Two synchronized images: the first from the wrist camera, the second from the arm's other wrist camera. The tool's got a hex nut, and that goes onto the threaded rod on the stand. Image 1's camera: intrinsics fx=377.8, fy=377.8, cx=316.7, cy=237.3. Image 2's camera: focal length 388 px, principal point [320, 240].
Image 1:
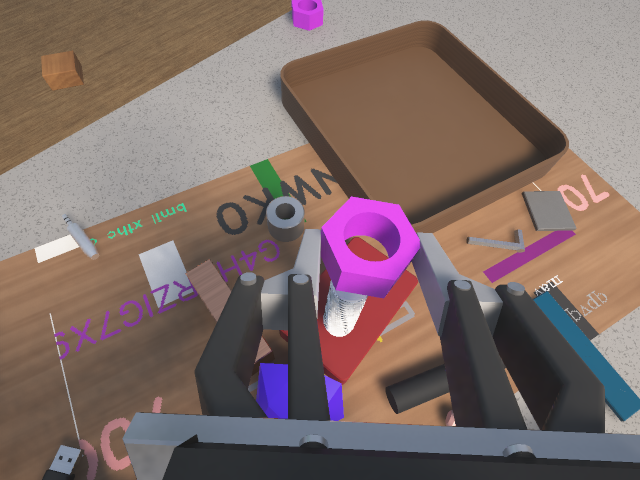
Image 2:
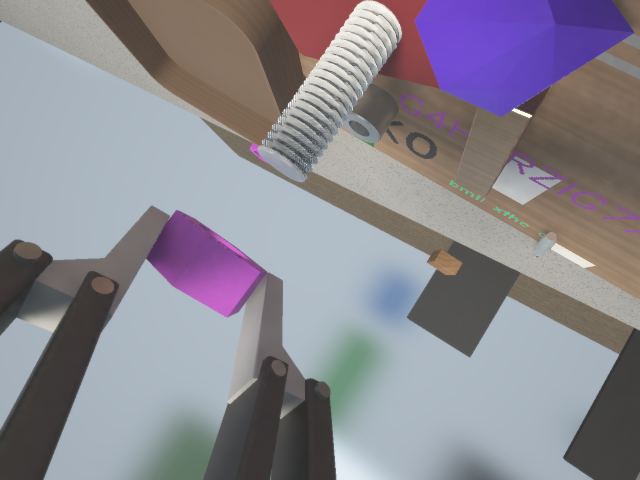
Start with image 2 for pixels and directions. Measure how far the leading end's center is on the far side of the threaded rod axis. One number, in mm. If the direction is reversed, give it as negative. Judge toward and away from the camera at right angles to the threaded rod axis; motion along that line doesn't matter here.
-2
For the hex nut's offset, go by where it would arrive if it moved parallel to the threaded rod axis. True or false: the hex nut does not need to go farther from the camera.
False
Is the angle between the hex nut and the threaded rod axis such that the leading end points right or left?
right
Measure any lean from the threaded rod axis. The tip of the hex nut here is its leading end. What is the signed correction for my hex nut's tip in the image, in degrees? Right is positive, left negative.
-2°
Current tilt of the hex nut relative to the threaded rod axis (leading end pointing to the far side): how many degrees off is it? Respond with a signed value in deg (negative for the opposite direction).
-1
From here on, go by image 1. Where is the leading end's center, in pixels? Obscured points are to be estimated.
[363, 257]
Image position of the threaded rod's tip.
[351, 282]
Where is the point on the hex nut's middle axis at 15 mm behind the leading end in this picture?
[371, 238]
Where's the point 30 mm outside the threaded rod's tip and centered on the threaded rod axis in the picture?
[360, 254]
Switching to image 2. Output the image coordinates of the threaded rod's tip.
[280, 166]
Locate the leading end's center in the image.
[225, 242]
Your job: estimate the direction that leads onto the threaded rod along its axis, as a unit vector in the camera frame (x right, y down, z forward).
[0.55, -0.83, 0.10]
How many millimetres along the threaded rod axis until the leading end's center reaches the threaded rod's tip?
32 mm
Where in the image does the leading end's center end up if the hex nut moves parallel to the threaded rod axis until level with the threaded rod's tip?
[279, 164]
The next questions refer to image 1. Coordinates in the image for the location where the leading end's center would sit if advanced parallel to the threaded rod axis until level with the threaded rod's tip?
[353, 286]
